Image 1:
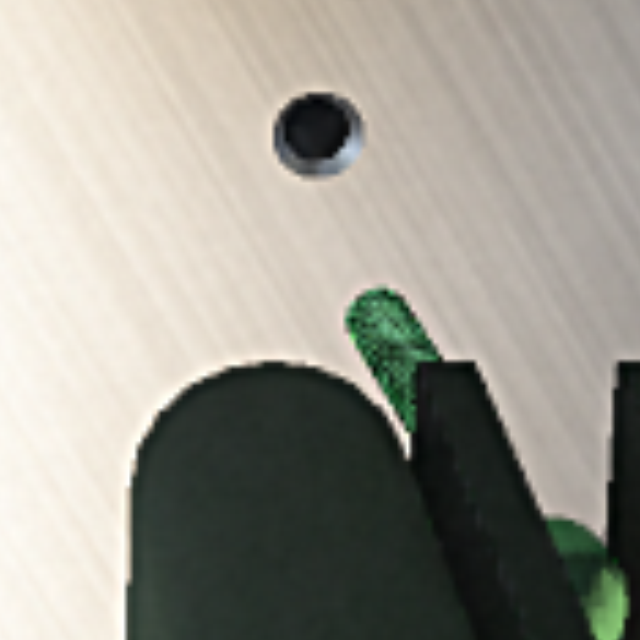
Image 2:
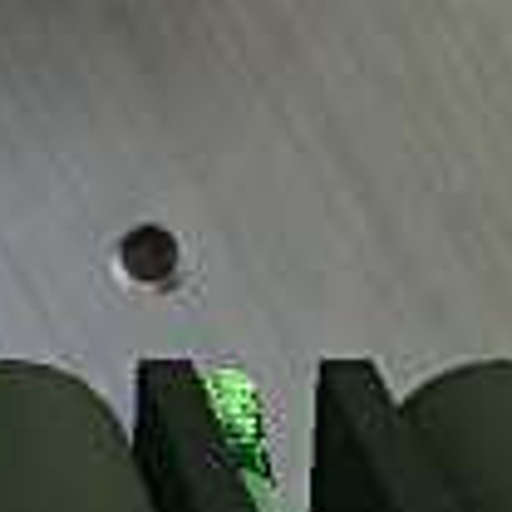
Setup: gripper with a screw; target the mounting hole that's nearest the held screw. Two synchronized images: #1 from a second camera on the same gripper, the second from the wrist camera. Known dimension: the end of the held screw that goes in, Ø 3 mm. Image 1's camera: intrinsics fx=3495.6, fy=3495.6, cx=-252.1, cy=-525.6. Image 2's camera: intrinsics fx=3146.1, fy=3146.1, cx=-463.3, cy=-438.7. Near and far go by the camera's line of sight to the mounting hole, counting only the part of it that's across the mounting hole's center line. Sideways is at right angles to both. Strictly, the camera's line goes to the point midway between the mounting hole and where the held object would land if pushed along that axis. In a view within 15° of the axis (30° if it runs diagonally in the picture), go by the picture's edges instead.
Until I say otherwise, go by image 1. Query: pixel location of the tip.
[375, 315]

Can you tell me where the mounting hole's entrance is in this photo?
[318, 135]

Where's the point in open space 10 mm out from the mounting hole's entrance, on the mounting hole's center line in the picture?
[352, 221]

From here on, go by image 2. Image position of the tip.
[226, 396]

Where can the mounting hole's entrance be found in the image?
[151, 259]

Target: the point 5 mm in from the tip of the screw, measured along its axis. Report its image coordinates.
[233, 438]

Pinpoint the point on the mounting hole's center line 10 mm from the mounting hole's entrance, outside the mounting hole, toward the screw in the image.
[188, 342]

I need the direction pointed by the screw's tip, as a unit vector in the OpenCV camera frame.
[0.15, -0.14, 0.98]

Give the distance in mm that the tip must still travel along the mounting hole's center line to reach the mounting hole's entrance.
18 mm

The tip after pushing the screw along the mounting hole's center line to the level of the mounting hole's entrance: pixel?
[157, 243]

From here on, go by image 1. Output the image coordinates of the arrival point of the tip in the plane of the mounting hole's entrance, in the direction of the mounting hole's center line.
[312, 153]

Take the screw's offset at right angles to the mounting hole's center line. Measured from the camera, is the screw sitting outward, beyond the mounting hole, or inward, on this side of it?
Outward

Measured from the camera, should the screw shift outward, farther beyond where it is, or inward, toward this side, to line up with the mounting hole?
Inward

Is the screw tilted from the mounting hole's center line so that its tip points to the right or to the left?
left

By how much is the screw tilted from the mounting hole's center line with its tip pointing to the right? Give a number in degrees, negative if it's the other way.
-6.3

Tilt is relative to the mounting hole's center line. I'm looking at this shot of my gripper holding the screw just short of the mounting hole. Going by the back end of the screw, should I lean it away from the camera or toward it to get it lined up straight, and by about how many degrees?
Toward the camera, 7.3°

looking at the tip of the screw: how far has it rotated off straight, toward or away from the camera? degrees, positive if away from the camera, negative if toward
-7.3°

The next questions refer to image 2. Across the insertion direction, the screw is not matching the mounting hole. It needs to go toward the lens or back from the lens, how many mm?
Back from the lens, 1 mm.

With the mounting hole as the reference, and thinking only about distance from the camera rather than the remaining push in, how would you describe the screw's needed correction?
Further from the camera

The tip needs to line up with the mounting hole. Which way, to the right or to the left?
left

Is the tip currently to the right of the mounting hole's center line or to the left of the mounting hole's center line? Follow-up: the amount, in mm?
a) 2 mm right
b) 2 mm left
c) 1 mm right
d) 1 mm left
c
